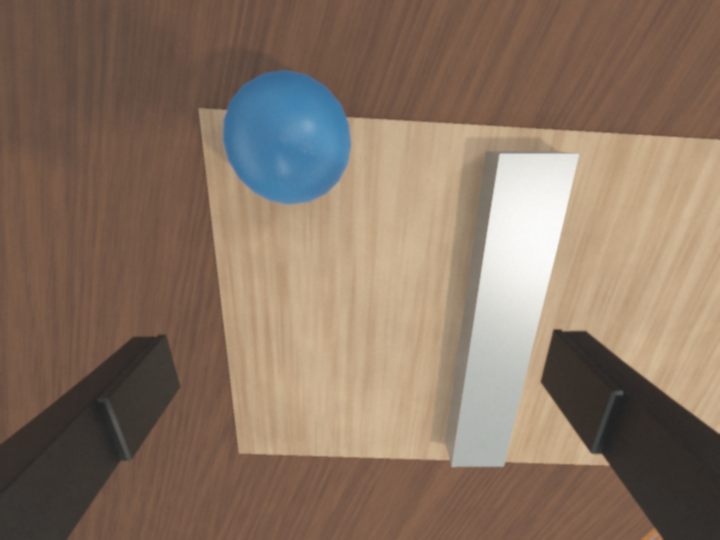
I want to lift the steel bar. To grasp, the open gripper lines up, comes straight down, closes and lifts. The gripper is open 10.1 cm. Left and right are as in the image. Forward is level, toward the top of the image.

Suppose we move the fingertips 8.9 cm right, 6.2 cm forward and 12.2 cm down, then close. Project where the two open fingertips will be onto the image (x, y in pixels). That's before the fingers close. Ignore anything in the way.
[430, 118] and [620, 116]

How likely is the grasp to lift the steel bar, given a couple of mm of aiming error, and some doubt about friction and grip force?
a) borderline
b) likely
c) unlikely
c
